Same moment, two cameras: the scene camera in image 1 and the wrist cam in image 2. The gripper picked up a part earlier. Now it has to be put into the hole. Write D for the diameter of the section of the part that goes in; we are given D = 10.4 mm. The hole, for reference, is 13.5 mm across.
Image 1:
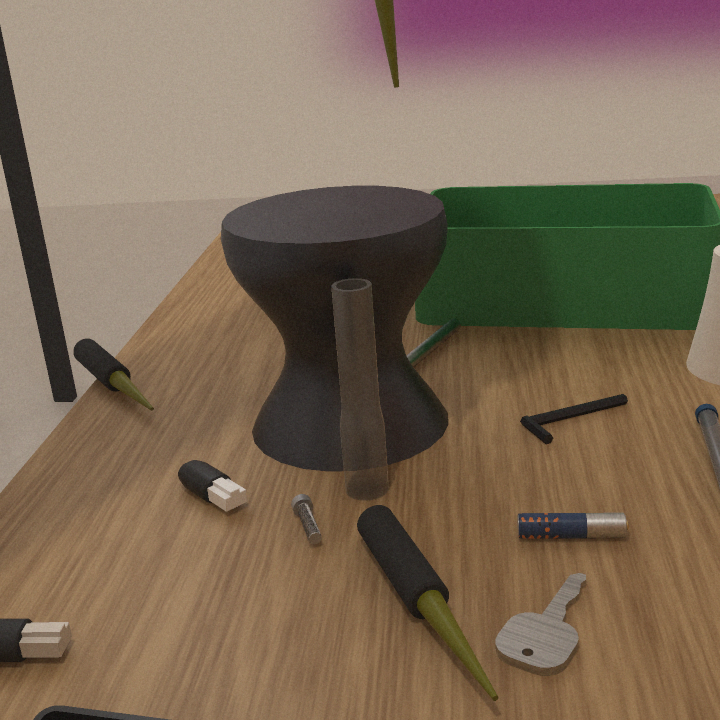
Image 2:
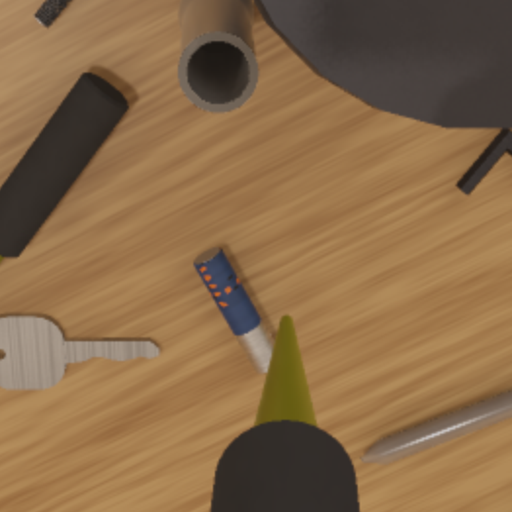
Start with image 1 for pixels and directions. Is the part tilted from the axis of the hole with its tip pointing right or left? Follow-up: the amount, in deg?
right, 5.4°
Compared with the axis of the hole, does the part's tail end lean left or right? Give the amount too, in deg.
left, 5.4°
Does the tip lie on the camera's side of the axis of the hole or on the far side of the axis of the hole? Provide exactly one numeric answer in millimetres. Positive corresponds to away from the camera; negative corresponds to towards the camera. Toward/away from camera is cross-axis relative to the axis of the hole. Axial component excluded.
-3
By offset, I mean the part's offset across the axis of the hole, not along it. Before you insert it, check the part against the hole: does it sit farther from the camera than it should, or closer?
Closer
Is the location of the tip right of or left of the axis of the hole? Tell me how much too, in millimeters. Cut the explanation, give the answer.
right, 24 mm
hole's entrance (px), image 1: (351, 284)
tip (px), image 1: (396, 87)
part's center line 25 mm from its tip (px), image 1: (386, 20)
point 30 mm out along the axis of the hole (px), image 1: (346, 216)
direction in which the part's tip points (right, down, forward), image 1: [0.16, 0.90, 0.40]
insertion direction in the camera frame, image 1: [0.07, 0.92, 0.39]
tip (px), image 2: (286, 321)
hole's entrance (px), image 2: (218, 72)
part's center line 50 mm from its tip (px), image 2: (285, 465)
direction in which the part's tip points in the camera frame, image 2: [0.00, -0.36, 0.93]
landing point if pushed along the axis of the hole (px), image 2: (264, 171)
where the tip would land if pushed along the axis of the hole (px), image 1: (407, 283)
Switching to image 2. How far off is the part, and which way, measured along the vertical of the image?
22 mm toward the bottom
